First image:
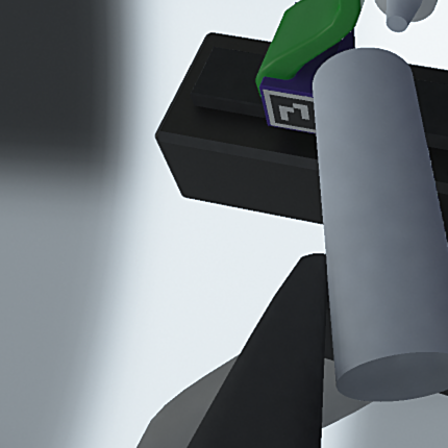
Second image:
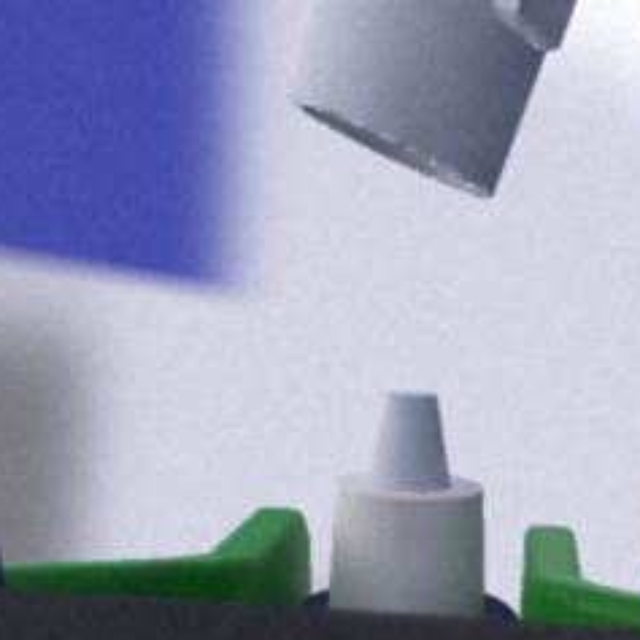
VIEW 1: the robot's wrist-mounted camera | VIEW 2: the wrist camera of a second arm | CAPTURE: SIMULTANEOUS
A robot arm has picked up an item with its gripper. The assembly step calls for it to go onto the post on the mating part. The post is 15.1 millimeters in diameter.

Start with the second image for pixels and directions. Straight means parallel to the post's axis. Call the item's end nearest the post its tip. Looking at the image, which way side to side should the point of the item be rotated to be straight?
Right

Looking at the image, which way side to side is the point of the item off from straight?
Left

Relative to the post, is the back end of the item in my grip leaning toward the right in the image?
Yes

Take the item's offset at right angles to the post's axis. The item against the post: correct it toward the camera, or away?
toward the camera

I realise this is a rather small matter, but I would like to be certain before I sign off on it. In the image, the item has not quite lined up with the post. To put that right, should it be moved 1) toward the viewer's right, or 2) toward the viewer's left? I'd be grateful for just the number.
1

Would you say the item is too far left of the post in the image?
Yes
